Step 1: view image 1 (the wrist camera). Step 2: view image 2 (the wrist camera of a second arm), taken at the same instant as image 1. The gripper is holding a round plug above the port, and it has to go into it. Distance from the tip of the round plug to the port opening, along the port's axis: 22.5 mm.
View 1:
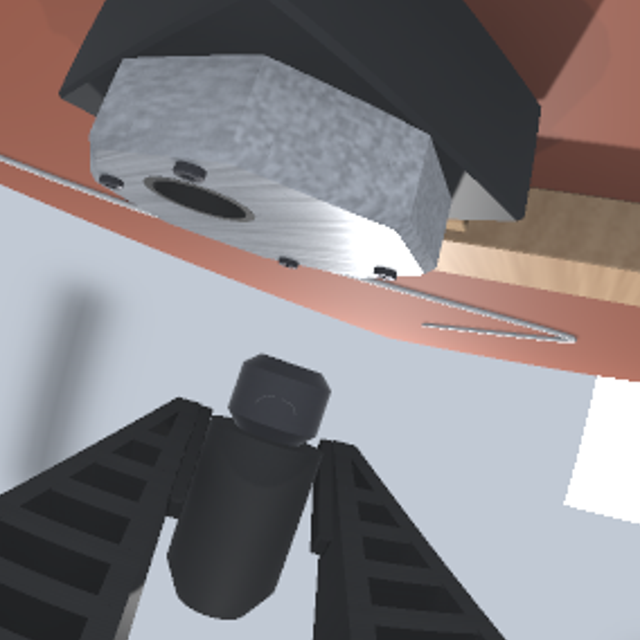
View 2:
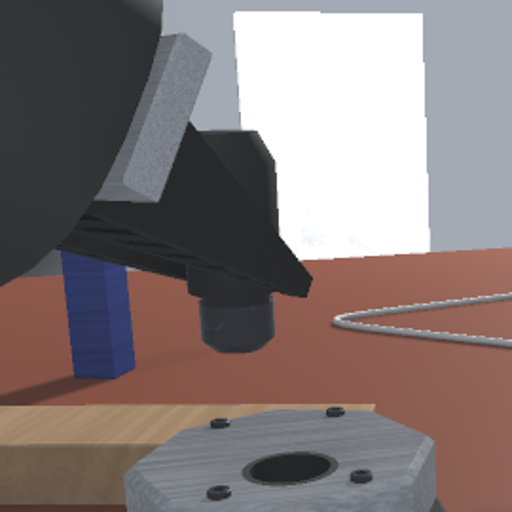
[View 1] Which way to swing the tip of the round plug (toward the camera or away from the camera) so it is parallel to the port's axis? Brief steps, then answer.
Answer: Tip at [291, 363]
30 mm back along its center line: [240, 513]
If it were straight, that would be at [248, 514]
The difference has a component of 1.4 px toward the camera
At about 1.7 px/mm, that's 1.4 / 1.7 = 0.8 mm
Its tail end leans asin(0.8 / 30) = 2° that way, so its tip points away from the camera
Final answer: toward
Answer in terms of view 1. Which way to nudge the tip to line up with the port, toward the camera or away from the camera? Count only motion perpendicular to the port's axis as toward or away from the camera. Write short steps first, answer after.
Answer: View 1: tip at [291, 363], port at [198, 200]
View 2: tip at [239, 346], port at [290, 468]
Let g be the gap along the axis, d the offset away from view 1's camera, and s the offset to the right in view 1
s ≈ 24.4 mm
In view 1 it looks 22.8 mm out along the axis: 0.98 g + 0.21 d - 0.03 s = 22.8
In view 2 it looks -9.9 mm across the axis (right is positive): 0.77 d - 0.64 s = -9.9
Solving: g = 22.4 mm, d = 7.4 mm
Final answer: toward
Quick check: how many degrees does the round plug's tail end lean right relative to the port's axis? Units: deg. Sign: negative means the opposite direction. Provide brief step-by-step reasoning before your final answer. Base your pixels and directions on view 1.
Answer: Tip at [291, 363]
30 mm back along its center line: [240, 513]
If it were straight, that would be at [248, 514]
The difference has a component of 8.3 px left
At about 5.38 px/mm, that's 8.3 / 5.38 = 1.5 mm
Its tail end leans asin(1.5 / 30) = 3° that way, so its tip points right
Final answer: -3
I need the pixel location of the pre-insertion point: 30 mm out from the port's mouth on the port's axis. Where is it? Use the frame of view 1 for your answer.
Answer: [146, 366]
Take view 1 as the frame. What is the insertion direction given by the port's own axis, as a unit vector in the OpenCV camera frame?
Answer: [0.27, -0.94, 0.20]
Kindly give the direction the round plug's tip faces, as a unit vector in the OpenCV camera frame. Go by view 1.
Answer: [0.31, -0.92, 0.23]
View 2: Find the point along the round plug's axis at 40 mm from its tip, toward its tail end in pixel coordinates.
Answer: [228, 175]
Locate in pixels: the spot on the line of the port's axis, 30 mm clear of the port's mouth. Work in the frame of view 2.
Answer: [281, 333]
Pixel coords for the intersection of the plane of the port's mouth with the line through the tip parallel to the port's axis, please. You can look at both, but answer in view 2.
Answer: [246, 438]
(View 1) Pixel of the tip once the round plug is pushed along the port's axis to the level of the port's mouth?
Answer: [324, 248]
